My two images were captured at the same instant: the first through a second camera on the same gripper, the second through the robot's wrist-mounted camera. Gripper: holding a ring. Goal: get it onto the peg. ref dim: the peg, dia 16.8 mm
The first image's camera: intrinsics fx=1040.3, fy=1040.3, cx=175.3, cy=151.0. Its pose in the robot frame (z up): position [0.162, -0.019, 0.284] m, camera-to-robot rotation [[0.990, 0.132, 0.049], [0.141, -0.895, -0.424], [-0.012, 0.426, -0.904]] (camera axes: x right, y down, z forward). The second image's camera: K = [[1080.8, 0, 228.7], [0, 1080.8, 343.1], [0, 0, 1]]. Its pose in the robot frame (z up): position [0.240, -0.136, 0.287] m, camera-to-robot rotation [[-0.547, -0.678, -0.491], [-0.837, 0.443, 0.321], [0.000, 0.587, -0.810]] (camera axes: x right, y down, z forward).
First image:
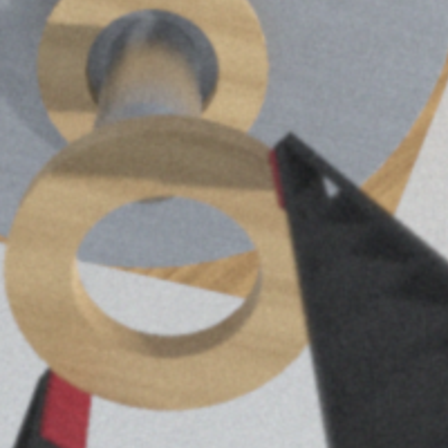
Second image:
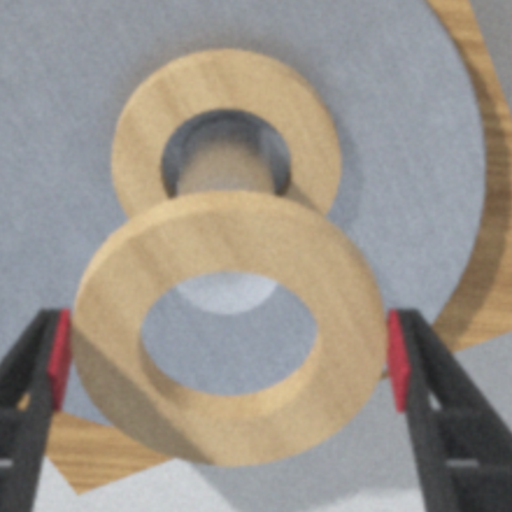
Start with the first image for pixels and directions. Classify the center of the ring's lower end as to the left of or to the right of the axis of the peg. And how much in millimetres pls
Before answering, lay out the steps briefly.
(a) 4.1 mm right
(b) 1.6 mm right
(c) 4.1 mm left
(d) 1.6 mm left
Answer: Leading end at (167, 258), peg at (145, 154)
Gap along the axis ≈ 23.3 mm
Pushed straight on, it lands at (170, 178)
Its miss has a component of 27.1 px right
Scale that way ≈ 6.65 px/mm
Offset = 27.1 / 6.65 = 4.1 mm
Answer: a
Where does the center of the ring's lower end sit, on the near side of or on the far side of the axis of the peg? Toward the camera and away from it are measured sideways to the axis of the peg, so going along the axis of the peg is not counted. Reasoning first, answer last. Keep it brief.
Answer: The first image: leading end at (167, 258), peg at (145, 154)
The second image: leading end at (229, 326), peg at (225, 269)
Let g be the gap along the axis, d the offset away from the first image's camera, and s the offset to the right in the first image
s ≈ 4.1 mm
In the first image it looks 13.4 mm out along the axis: 0.43 g + 0.9 d - 0.03 s = 13.4
In the second image it looks 7.7 mm out along the axis: 0.53 g - 0.52 d - 0.67 s = 7.7
Solving: g = 23.5 mm, d = 3.8 mm
Answer: far side
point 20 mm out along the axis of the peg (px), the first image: (139, 219)
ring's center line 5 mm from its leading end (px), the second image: (229, 348)
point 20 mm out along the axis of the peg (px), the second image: (225, 345)
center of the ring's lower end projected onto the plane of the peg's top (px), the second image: (229, 238)
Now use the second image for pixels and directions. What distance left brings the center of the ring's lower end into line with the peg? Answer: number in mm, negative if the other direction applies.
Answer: 0.5
